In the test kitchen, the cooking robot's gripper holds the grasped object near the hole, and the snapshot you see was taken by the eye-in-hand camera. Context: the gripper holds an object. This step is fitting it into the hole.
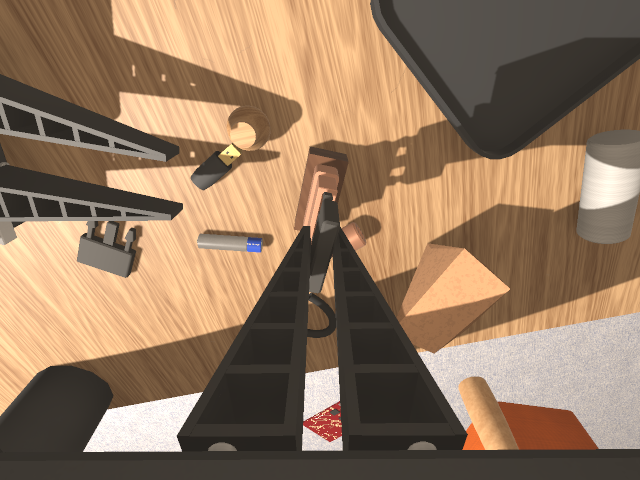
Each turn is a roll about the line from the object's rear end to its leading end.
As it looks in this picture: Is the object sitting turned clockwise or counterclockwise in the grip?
Clockwise
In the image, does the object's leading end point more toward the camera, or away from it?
Away
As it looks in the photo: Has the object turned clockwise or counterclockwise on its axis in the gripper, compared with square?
Clockwise
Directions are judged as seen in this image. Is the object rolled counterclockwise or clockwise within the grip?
Clockwise
